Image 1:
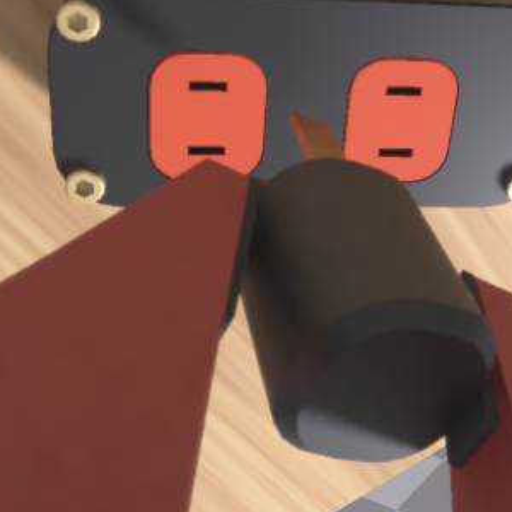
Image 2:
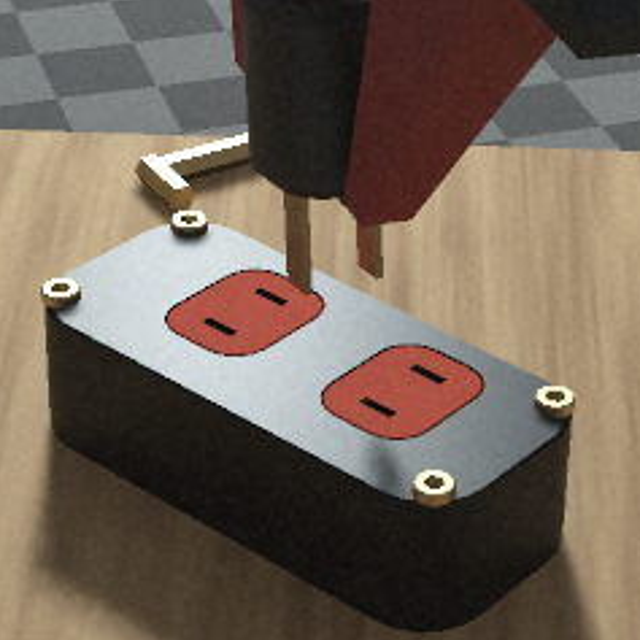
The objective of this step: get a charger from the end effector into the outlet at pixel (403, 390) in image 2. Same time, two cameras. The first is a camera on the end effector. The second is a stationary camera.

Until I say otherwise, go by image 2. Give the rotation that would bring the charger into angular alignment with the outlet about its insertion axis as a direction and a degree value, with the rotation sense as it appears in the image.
anticlockwise 22 deg
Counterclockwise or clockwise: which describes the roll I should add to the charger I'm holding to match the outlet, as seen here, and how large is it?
Counterclockwise, 22°.
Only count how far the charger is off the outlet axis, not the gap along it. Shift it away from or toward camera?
Toward
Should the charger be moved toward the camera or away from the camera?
toward the camera
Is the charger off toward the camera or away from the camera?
away from the camera
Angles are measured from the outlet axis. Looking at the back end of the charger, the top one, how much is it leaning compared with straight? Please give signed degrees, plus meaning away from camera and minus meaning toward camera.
+9°
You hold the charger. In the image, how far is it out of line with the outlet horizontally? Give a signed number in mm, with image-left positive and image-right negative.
+11.5 mm
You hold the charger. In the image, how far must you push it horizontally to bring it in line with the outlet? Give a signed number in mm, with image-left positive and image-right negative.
-11.5 mm
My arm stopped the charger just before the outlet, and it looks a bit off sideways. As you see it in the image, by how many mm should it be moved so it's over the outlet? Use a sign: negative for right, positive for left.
-11.5 mm
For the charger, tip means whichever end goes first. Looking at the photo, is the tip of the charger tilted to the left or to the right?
To the right.
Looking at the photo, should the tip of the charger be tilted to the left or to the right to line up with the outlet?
To the left.
